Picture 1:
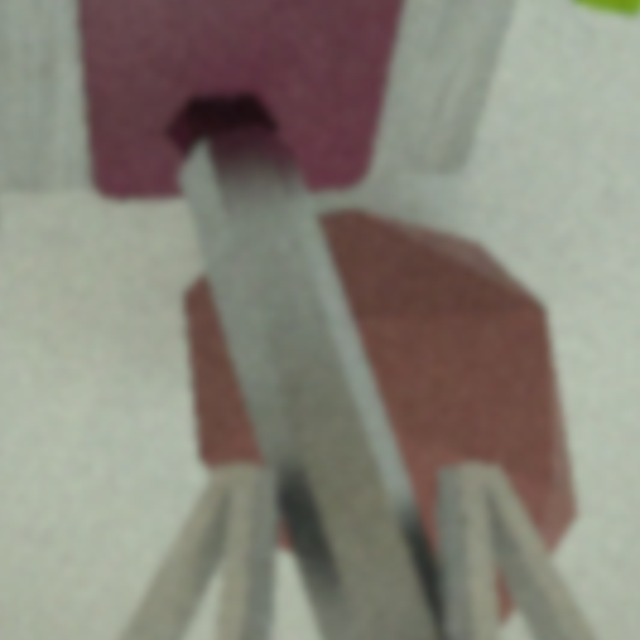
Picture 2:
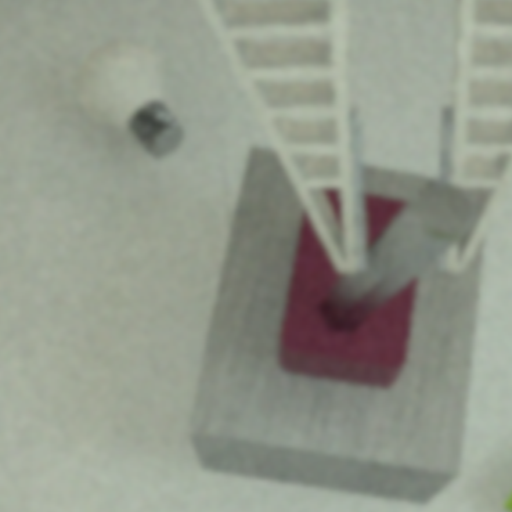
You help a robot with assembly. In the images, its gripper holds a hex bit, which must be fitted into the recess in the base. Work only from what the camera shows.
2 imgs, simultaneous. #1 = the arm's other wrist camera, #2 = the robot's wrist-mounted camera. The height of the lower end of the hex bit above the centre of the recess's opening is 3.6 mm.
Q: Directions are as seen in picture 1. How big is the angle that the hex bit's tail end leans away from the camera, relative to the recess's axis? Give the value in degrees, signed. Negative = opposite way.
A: 7

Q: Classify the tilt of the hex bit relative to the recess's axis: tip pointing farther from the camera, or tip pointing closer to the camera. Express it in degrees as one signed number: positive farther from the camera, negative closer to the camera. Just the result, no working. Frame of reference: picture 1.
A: -7

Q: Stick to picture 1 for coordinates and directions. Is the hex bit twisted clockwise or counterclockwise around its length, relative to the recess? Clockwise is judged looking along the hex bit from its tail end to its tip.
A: Counterclockwise

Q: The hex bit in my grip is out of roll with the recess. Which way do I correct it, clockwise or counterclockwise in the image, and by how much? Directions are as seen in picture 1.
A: Clockwise, by 7°.

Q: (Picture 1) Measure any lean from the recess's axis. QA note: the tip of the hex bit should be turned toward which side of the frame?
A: Right

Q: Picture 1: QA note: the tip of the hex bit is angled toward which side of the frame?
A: Left
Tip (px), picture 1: (233, 154)
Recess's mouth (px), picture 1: (222, 129)
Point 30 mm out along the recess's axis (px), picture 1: (259, 445)
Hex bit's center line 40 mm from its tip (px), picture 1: (384, 616)
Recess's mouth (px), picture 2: (343, 311)
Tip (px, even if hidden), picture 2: (348, 301)
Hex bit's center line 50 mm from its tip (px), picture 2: (436, 218)
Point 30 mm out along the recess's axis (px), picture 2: (359, 246)
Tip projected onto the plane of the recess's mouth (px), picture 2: (347, 307)
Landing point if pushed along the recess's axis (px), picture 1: (229, 122)

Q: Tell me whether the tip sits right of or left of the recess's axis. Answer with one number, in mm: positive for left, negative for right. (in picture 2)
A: -1
